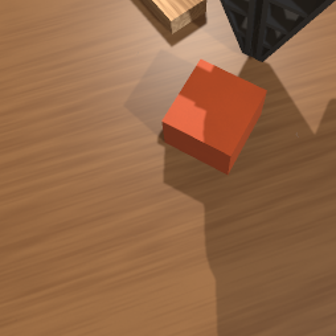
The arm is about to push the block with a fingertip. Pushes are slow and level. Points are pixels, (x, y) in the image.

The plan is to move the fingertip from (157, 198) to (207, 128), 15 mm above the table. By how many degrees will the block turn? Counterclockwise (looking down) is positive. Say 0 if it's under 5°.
0
